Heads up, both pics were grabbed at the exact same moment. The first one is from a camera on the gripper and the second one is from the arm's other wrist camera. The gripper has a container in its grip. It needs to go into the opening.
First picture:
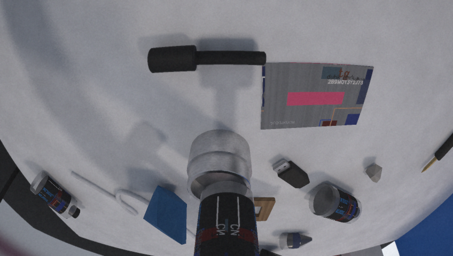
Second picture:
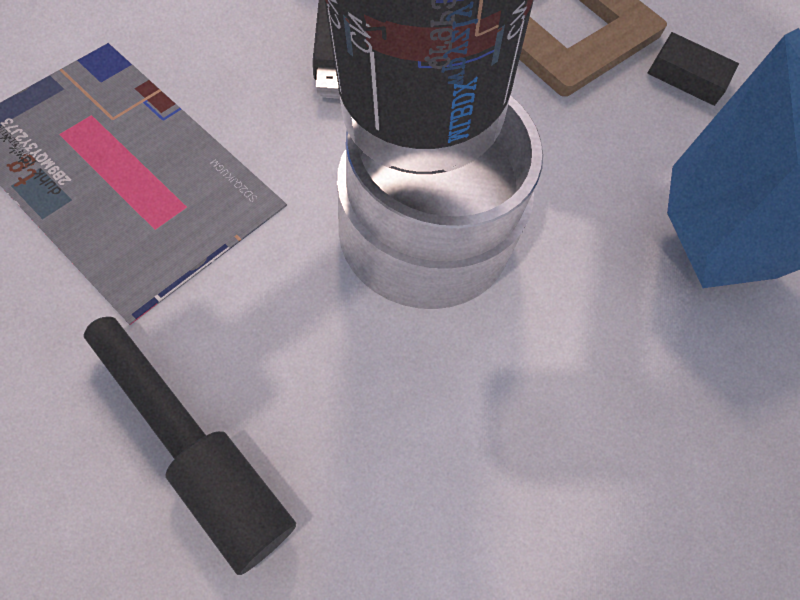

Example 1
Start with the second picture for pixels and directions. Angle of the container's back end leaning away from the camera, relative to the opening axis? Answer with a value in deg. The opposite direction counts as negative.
-6
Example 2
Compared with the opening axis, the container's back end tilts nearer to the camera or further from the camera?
nearer
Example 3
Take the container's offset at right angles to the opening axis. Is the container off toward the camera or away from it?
away
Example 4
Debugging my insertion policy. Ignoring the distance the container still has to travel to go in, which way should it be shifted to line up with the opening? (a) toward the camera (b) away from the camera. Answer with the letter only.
a
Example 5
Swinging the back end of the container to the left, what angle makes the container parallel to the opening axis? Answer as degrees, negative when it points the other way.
-4
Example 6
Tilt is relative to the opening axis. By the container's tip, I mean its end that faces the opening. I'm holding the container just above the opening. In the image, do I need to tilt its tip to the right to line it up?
No
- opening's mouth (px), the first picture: (218, 190)
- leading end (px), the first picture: (227, 196)
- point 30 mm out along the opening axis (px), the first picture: (217, 227)
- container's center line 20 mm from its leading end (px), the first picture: (226, 220)
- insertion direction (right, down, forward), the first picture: [0.00, -0.64, 0.77]
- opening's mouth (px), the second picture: (445, 142)
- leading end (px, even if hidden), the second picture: (423, 109)
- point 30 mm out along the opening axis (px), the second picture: (469, 37)
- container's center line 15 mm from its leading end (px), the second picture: (425, 61)
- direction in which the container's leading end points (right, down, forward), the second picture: [0.01, 0.35, 0.94]
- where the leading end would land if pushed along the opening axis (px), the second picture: (419, 131)
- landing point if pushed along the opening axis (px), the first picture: (227, 188)
